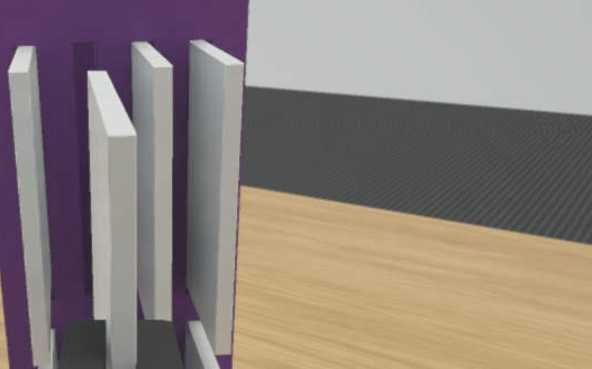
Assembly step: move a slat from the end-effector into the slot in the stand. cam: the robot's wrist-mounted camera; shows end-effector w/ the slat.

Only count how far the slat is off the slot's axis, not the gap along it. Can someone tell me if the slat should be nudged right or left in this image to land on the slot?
It should be nudged left.
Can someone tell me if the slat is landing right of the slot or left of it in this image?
It's landing right of it.
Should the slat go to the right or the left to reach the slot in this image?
The left
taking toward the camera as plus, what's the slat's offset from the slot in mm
-1.8 mm
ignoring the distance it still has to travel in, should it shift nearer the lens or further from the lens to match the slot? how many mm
nearer the lens, 1.8 mm
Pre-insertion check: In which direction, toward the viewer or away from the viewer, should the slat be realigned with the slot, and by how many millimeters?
Toward the viewer, 1.8 mm
